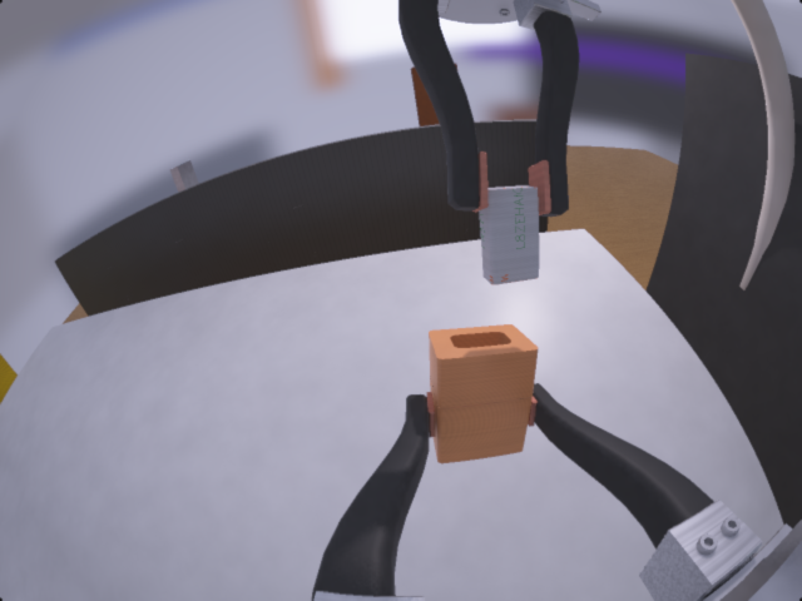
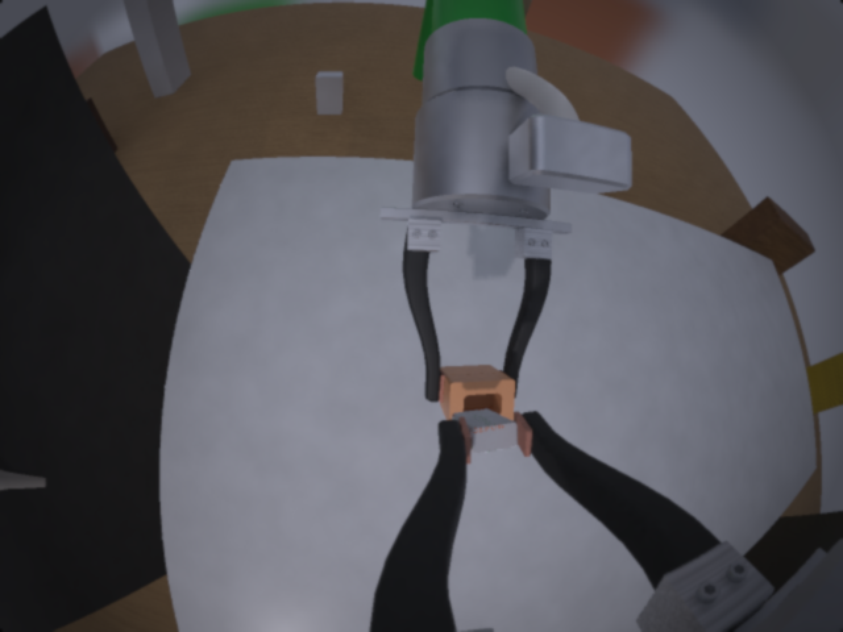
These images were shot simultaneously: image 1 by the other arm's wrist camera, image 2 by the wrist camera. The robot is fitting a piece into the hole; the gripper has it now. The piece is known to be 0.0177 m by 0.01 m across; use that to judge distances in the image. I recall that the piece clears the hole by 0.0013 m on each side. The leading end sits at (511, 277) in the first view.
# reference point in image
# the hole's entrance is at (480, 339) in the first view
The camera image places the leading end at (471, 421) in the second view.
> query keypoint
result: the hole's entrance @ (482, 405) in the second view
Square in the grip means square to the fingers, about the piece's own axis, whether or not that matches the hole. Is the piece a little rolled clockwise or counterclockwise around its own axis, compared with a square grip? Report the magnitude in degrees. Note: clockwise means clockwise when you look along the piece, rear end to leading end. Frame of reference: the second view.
counterclockwise, 1 degree
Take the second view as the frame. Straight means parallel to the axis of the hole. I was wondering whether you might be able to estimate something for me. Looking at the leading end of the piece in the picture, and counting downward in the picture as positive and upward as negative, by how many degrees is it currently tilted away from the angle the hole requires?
+8°
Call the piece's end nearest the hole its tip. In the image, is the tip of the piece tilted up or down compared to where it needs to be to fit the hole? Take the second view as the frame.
down
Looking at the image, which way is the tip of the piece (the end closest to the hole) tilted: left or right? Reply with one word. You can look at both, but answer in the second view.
left
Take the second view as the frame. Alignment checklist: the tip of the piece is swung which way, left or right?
left
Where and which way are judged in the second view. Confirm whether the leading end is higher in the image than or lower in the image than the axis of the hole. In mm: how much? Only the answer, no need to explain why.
lower, 0.2 mm
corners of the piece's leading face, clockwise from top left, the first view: (481, 276), (527, 269), (540, 278), (491, 286)
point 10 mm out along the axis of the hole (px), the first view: (481, 311)
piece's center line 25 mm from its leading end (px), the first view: (508, 202)
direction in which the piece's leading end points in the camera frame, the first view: [0.13, 0.91, 0.38]
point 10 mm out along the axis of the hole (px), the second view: (488, 412)
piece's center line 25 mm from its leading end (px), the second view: (490, 434)
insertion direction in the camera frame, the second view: [-0.06, -0.03, 1.00]
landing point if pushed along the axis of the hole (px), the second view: (462, 407)
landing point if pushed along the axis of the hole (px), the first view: (508, 336)
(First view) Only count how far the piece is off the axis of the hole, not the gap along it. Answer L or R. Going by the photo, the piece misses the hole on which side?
R
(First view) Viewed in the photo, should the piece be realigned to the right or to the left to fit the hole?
Left
